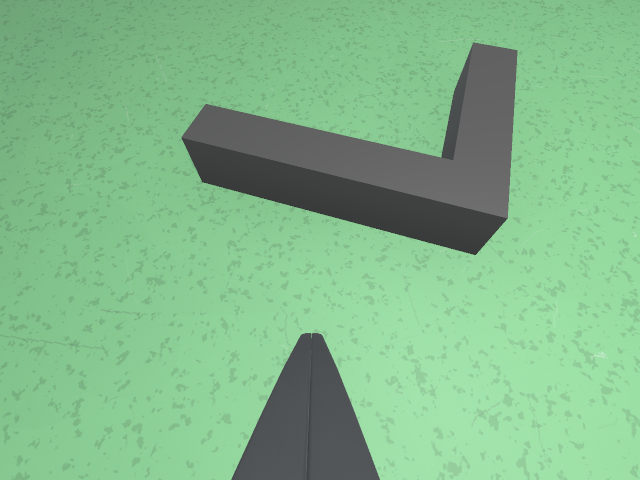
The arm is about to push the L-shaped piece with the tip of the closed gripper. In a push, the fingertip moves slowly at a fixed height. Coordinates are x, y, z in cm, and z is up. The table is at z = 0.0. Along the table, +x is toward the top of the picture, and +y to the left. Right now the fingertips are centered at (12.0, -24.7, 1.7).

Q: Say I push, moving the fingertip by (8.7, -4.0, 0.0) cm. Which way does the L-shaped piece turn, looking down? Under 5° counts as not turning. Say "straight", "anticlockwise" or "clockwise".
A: straight

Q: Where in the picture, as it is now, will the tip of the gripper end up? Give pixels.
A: (394, 159)

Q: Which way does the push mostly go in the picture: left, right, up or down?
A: up

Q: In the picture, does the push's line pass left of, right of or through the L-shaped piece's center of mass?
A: Through it
